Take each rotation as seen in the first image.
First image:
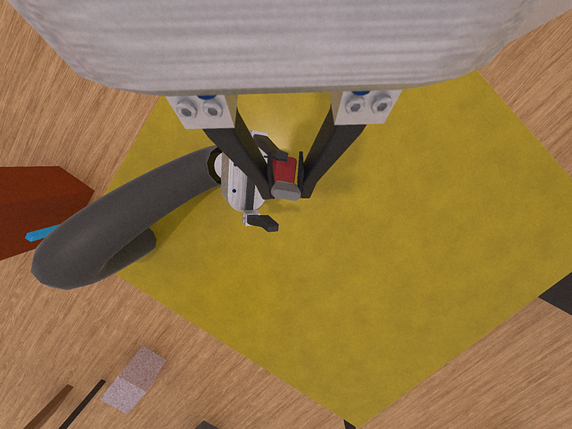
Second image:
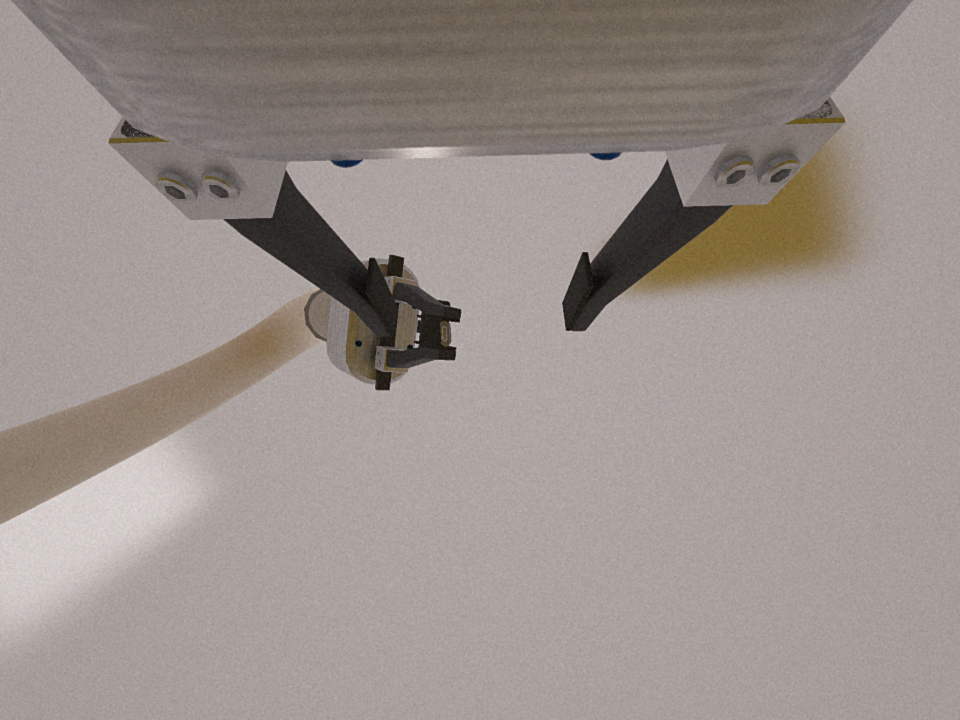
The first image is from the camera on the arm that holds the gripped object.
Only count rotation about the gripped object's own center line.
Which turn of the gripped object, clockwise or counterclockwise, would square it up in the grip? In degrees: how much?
11° counterclockwise
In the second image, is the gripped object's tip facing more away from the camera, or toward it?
Toward
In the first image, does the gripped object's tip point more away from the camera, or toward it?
Away
